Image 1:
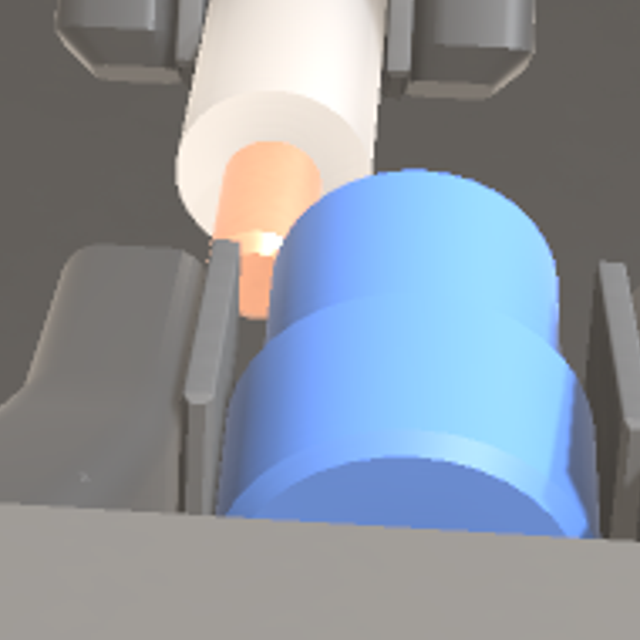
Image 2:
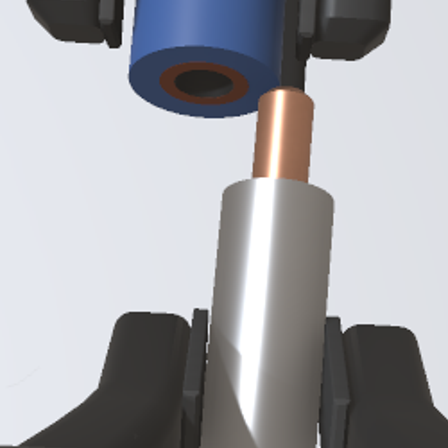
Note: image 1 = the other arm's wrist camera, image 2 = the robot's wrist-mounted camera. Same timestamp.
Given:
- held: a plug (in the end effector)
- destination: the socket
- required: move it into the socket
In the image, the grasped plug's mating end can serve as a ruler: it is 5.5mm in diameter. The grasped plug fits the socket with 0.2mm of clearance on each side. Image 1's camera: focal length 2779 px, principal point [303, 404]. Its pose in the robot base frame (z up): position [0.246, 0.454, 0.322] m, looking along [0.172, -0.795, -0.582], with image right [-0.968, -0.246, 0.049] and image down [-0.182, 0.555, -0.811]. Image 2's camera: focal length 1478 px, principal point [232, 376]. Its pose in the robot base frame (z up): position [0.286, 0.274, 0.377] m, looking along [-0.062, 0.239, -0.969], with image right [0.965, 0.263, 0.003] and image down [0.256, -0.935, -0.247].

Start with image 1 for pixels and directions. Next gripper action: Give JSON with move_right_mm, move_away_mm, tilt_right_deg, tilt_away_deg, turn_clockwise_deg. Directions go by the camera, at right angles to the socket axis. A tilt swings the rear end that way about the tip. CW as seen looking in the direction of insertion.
{"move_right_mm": 8.2, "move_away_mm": -0.5, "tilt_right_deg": -1, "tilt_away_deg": -2, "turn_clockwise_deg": 0}

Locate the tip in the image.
[256, 284]

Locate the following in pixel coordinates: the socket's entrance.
[413, 291]

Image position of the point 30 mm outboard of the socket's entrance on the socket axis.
[422, 6]

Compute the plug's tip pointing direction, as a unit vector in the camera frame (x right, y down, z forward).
[-0.07, 0.58, -0.81]

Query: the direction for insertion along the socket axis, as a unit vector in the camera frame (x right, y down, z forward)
[-0.05, 0.61, -0.79]

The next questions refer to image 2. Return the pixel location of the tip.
[287, 95]

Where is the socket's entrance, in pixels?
[204, 83]

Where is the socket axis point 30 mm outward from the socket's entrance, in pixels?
[181, 376]

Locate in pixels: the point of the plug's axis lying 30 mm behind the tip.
[262, 389]

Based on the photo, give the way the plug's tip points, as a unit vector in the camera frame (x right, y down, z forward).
[0.09, -0.96, 0.25]

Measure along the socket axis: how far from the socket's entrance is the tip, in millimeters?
0.4 mm

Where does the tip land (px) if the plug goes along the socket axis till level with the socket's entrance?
[287, 91]

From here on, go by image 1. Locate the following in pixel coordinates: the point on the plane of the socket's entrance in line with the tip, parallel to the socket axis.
[256, 288]

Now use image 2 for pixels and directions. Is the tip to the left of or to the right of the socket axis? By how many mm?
Right, 8.2 mm

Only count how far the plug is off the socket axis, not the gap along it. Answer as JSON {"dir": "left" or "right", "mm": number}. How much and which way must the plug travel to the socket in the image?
{"dir": "left", "mm": 8.2}
